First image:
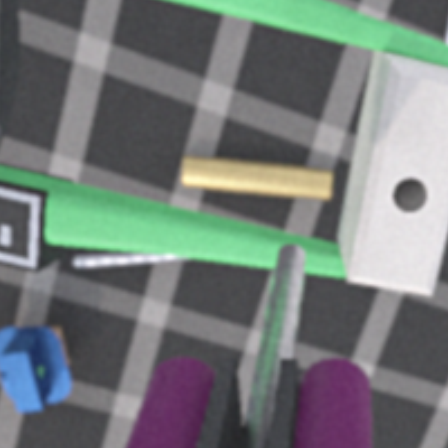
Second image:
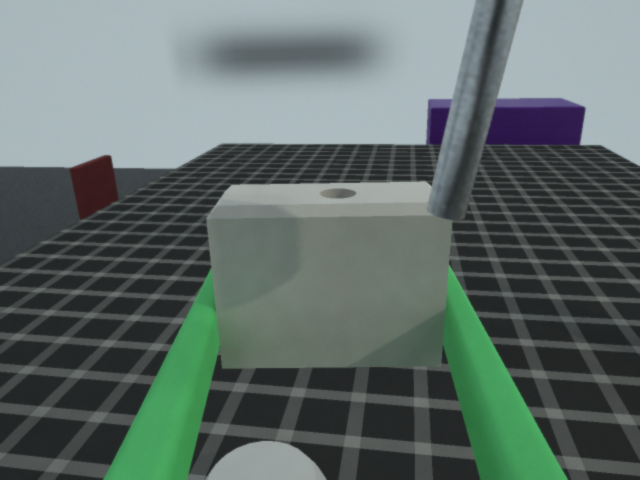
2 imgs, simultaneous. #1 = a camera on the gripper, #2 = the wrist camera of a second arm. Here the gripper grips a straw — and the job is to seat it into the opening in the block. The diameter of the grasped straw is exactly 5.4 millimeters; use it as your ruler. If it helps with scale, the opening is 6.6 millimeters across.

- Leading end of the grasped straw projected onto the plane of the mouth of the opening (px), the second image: (444, 229)
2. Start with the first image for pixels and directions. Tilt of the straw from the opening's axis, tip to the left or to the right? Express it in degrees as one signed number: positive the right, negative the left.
7
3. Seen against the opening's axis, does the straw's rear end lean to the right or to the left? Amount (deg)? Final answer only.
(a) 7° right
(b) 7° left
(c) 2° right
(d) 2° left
b
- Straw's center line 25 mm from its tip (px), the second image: (494, 19)
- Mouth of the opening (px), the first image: (410, 195)
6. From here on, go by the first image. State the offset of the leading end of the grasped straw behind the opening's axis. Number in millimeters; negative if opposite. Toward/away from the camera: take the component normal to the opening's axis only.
4.2
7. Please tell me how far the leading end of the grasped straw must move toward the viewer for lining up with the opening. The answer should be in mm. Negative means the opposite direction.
4.2
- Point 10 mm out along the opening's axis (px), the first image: (418, 209)
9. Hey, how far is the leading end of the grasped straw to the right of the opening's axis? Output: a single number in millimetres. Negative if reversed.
-24.0
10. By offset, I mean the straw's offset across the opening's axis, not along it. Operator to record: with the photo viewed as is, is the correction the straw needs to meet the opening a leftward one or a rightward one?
Rightward
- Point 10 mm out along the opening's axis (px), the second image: (337, 136)
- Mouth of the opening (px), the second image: (337, 193)
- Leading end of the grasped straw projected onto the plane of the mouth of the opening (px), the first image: (291, 253)
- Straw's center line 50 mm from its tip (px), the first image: (266, 415)
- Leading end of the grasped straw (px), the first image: (291, 257)
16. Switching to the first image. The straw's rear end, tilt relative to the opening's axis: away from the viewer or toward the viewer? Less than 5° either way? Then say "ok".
Away
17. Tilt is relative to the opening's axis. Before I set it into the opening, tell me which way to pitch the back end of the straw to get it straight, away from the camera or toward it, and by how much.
Toward the camera by 6°
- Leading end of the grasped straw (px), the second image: (445, 212)
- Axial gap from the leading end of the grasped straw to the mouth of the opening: 2.5 mm
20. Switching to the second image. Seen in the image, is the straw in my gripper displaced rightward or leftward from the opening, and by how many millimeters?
Rightward, 16.8 mm
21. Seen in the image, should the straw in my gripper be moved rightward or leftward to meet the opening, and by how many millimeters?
Leftward, 16.8 mm
